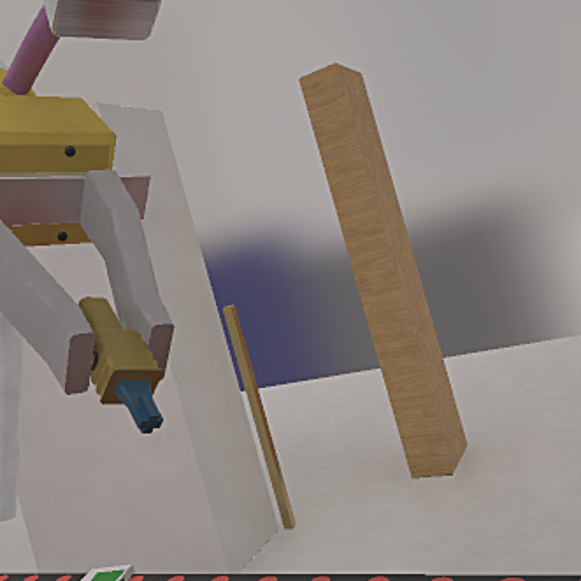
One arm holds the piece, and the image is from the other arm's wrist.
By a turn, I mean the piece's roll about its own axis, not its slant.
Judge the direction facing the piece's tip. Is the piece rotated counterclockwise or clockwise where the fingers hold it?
clockwise
